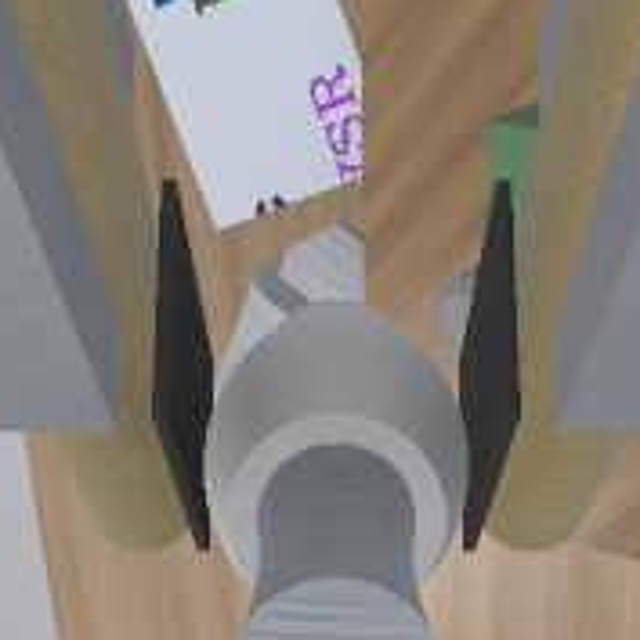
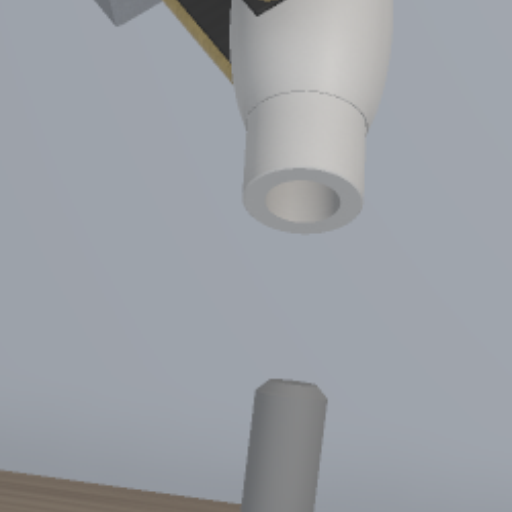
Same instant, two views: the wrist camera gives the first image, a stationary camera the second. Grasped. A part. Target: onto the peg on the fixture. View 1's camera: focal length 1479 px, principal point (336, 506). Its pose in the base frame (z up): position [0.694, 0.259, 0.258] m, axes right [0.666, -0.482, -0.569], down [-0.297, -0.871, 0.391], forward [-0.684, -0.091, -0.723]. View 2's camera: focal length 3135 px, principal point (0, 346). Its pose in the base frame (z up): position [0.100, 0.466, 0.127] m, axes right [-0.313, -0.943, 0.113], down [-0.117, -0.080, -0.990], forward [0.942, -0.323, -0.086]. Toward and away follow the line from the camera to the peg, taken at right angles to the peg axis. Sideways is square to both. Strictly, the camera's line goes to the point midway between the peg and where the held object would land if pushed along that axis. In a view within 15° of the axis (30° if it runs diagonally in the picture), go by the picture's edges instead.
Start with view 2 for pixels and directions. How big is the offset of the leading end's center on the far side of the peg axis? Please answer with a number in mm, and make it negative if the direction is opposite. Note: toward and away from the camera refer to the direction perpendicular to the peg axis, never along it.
-1.0
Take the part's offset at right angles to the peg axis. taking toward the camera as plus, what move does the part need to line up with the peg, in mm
-1.0 mm
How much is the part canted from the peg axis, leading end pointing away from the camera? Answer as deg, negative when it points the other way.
-36
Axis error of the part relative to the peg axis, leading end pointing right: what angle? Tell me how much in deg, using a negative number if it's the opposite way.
+4
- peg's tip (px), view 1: (461, 320)
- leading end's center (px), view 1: (336, 373)
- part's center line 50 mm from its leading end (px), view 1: (336, 487)
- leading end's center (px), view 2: (302, 201)
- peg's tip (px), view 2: (292, 382)
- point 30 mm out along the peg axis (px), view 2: (315, 200)
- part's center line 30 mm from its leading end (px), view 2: (309, 53)
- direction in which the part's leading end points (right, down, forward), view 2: [-0.09, 0.85, -0.52]
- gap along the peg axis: 29.6 mm
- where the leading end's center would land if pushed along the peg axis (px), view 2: (280, 381)
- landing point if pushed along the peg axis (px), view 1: (453, 306)
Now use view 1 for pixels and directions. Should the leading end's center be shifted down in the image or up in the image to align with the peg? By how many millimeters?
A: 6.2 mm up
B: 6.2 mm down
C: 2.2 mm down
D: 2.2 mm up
C
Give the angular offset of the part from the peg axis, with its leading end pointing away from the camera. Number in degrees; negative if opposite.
+34
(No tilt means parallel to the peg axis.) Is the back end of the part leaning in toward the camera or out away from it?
toward
